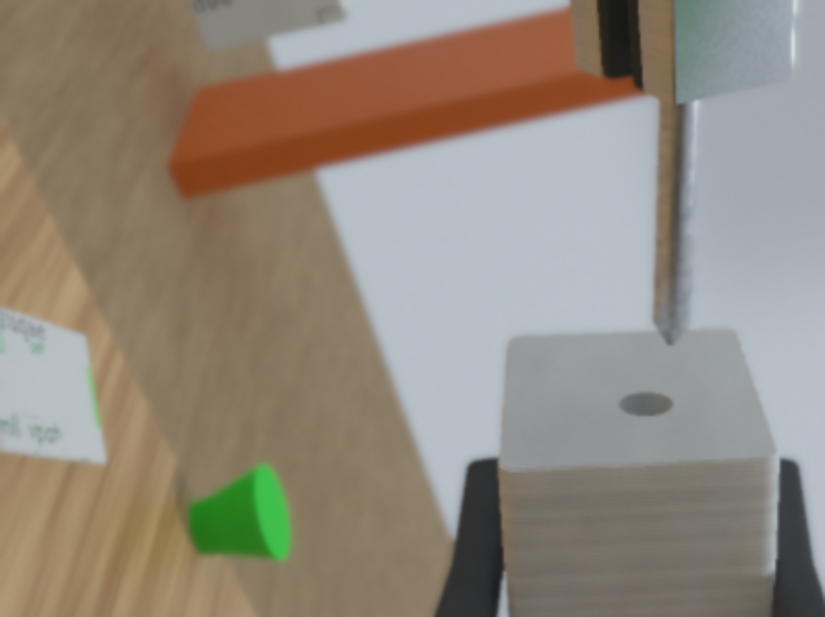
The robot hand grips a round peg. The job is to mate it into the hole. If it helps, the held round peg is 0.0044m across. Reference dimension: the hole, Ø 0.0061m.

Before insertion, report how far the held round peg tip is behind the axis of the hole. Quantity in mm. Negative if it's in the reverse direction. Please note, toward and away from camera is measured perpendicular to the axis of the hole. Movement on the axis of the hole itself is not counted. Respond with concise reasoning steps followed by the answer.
Leading end at [671, 343], hole at [646, 404]
Gap along the axis ≈ 6.6 mm
Pushed straight in, it lands at [671, 397]
Its miss has a component of 6.0 px away from the viewer
Scale that way ≈ 3.92 px/mm
Offset = 6.0 / 3.92 = 1.5 mm
Final answer: 1.5
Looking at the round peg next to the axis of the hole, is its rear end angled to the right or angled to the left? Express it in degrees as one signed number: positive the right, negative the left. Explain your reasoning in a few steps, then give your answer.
Leading end at [671, 343]
20 mm back along its center line: [677, 167]
If it were straight, that would be at [671, 168]
The difference has a component of 6.7 px to the right
At about 9.56 px/mm, that's 6.7 / 9.56 = 0.7 mm
Its rear end leans asin(0.7 / 20) = 2° that way, so its leading end points to the left
Final answer: 2
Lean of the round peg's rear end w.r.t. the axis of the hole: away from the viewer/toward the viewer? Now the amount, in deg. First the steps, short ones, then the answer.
Leading end at [671, 343]
20 mm back along its center line: [677, 167]
If it were straight, that would be at [671, 168]
The difference has a component of 1.3 px away from the viewer
At about 2.63 px/mm, that's 1.3 / 2.63 = 0.5 mm
Its rear end leans asin(0.5 / 20) = 1° that way, so its leading end points toward the viewer
Final answer: 1° away
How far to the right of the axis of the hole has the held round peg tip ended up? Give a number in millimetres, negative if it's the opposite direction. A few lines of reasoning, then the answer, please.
Leading end at [671, 343], hole at [646, 404]
Gap along the axis ≈ 6.6 mm
Pushed straight in, it lands at [671, 397]
Its miss has a component of 25.1 px to the right
Scale that way ≈ 8.93 px/mm
Offset = 25.1 / 8.93 = 2.8 mm
Final answer: 2.8
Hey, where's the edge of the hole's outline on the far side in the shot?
[646, 392]
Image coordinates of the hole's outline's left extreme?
[618, 404]
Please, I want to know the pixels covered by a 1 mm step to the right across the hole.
9.0
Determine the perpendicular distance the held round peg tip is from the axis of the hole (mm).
3.2
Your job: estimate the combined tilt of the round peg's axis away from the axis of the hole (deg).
2
